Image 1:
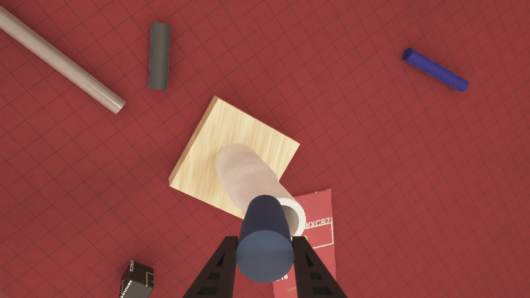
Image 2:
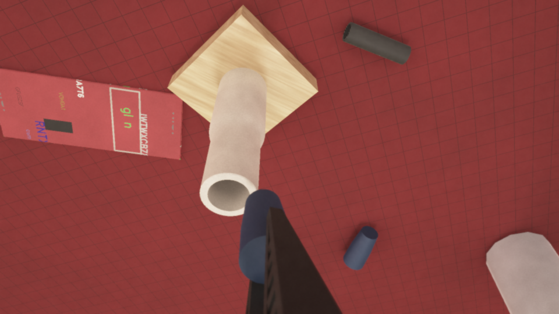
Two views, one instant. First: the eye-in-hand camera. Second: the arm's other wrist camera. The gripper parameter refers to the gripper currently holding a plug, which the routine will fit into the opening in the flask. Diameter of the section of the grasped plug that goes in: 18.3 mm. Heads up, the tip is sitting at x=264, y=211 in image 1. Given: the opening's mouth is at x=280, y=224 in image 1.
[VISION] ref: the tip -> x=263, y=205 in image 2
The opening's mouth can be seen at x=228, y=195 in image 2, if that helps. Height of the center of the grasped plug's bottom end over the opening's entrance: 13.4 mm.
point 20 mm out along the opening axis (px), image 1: x=294, y=243
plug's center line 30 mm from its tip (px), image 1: x=264, y=245
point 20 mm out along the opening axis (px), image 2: x=224, y=228
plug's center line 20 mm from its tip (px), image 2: x=265, y=230
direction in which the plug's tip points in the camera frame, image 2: [-0.08, -0.38, 0.92]
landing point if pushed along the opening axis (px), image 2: x=263, y=184
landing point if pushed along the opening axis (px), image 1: x=257, y=199
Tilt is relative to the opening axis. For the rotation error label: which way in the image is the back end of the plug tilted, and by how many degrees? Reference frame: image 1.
Left, 15°
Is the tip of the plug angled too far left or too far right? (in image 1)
Too far right
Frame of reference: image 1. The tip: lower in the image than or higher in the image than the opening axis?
higher
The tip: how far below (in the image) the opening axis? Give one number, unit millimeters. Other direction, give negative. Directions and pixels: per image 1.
-13.4
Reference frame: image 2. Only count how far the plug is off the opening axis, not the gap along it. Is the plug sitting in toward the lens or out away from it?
in
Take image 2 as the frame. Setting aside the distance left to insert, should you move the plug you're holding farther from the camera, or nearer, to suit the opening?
Farther
